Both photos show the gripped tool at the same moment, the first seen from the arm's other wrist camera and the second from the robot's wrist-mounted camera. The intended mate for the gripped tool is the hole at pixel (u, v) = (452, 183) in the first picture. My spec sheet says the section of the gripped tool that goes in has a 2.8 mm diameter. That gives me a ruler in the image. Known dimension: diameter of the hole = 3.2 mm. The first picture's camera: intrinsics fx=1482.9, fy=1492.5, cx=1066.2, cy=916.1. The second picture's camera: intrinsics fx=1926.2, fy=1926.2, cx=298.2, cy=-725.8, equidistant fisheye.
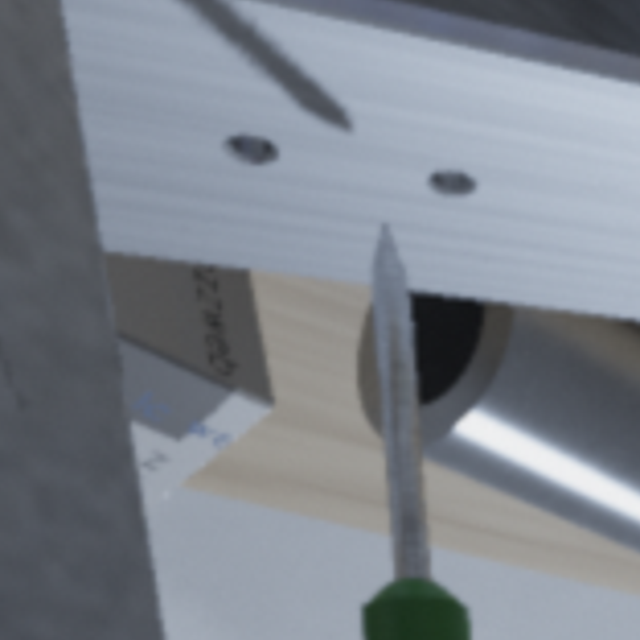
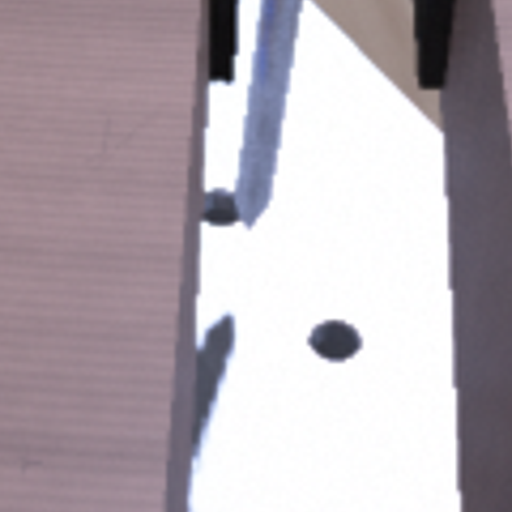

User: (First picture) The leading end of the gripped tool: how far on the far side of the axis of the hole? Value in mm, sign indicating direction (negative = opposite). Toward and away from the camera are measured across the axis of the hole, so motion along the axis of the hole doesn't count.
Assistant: -3.5
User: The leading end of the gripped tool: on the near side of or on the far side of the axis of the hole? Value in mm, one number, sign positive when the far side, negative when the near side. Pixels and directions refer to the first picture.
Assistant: -3.5
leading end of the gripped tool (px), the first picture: (384, 224)
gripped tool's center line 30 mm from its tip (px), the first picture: (413, 584)
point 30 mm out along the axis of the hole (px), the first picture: (498, 527)
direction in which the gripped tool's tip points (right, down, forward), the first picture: [-0.11, -0.99, 0.06]
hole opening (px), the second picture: (220, 207)
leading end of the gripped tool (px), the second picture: (248, 230)
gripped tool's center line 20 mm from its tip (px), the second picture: (272, 62)
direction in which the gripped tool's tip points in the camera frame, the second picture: [-0.10, 0.89, 0.45]
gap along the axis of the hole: 5.7 mm
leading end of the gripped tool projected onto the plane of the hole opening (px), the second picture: (244, 273)
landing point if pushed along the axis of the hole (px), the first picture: (375, 156)
